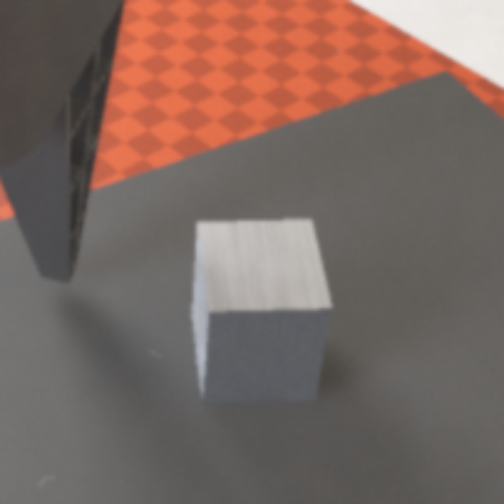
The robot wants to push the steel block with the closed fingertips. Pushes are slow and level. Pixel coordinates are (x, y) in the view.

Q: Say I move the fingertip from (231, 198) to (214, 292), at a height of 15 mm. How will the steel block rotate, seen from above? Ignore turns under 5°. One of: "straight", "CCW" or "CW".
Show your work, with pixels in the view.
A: In the view, it goes mostly down.
The center of mass is at (256, 311). Projected to the push's height, it's at (255, 320).
The push's line passes left of the center of mass.
Pushing down, left of the center of mass, turns it counterclockwise.
Answer: CCW
